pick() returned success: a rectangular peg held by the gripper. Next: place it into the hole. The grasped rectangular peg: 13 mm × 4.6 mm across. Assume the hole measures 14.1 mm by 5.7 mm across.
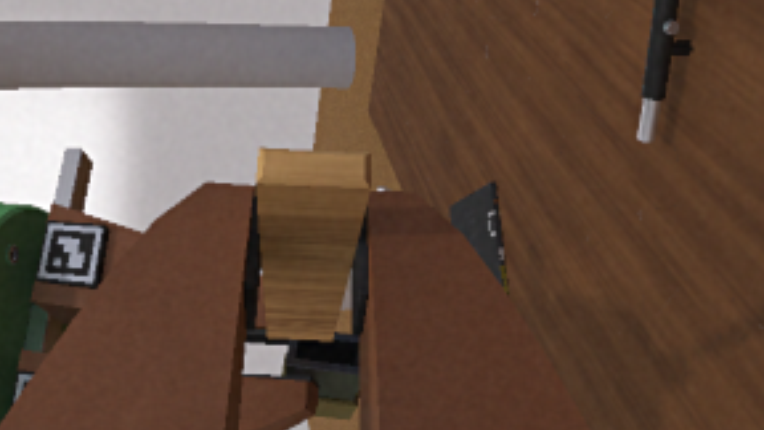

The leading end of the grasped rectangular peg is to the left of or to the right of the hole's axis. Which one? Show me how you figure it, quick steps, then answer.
Leading end at [300, 329], hole at [328, 350]
Gap along the axis ≈ 18.6 mm
Pushed straight in, it lands at [298, 347]
Its miss has a component of 29.7 px to the left
Scale that way ≈ 4.54 px/mm
Offset = 29.7 / 4.54 = 6.5 mm
Answer: Left
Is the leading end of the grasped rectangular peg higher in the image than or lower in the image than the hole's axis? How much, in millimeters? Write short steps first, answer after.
Leading end at [300, 329], hole at [328, 350]
Gap along the axis ≈ 18.6 mm
Pushed straight in, it lands at [298, 347]
Its miss has a component of 3.5 px toward the top of the picture
Scale that way ≈ 4.16 px/mm
Offset = 3.5 / 4.16 = 0.8 mm
Answer: Higher, 0.8 mm
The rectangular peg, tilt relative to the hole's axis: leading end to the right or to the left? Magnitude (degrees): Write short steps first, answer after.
Leading end at [300, 329]
50 mm back along its center line: [306, 260]
If it were straight, that would be at [306, 260]
The difference has a component of 0.0 px to the right
At about 6.65 px/mm, that's 0.0 / 6.65 = 0.0 mm
Its tail end leans asin(0.0 / 50) = 0° that way
Answer: 0°
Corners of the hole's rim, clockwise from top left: [298, 334], [361, 343], [358, 366], [295, 358]
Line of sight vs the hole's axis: 12°
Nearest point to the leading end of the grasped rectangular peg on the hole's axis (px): [332, 333]
